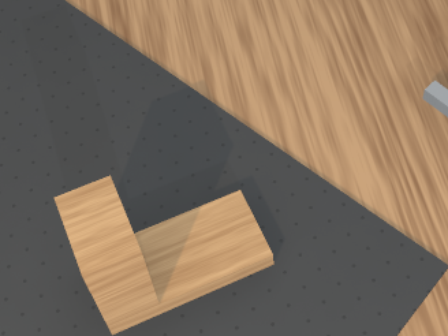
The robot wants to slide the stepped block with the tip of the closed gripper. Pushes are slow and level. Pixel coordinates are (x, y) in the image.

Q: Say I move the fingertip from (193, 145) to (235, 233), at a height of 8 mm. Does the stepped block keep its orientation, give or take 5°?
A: No.
